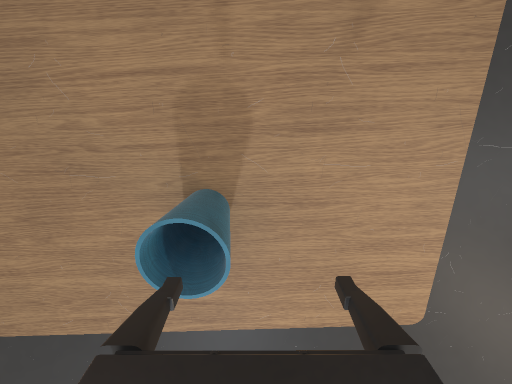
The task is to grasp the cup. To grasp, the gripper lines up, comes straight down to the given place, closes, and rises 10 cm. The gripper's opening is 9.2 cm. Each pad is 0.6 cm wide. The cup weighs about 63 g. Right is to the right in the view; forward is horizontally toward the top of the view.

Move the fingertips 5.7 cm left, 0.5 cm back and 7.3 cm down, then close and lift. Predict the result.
It's held firmly, and lifts cleanly.

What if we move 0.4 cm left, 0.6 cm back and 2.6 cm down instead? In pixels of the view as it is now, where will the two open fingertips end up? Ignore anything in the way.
[188, 264] and [317, 263]

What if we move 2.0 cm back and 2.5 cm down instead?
[195, 280] and [321, 280]

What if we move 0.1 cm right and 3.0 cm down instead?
[196, 253] and [323, 253]

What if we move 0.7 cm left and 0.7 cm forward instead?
[170, 273] and [324, 272]
